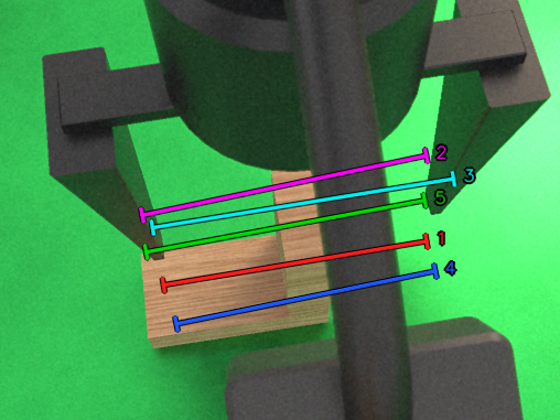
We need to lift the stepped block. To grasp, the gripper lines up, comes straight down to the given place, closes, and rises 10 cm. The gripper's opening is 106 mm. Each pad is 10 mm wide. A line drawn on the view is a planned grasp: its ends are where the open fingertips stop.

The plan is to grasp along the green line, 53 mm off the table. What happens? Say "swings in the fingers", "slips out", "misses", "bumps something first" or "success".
success
